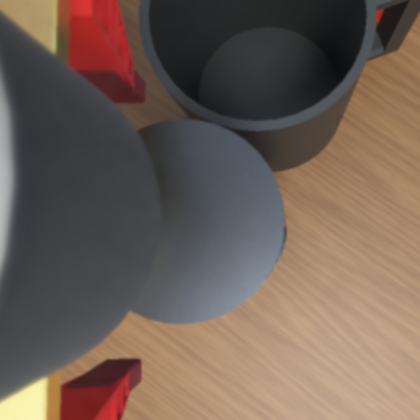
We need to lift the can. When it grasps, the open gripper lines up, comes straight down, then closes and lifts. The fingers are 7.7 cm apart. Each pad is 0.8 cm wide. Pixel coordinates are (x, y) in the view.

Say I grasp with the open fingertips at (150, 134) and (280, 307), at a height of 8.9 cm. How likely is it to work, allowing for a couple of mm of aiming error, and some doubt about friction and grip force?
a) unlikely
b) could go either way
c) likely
c
